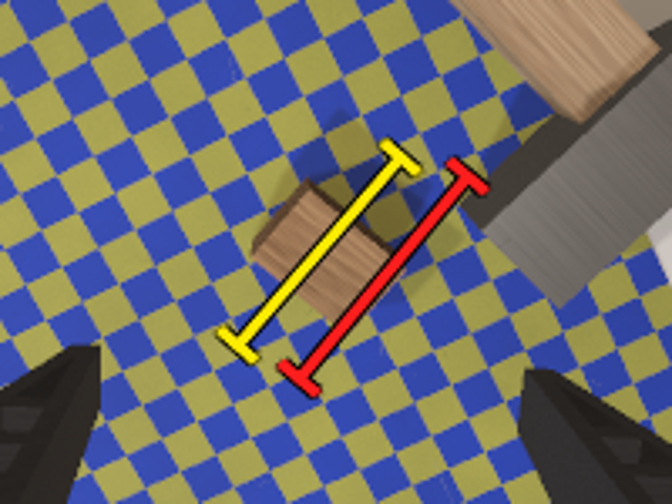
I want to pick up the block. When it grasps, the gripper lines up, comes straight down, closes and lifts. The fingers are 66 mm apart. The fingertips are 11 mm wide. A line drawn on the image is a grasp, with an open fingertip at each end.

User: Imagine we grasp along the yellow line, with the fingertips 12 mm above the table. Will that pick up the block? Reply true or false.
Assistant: true
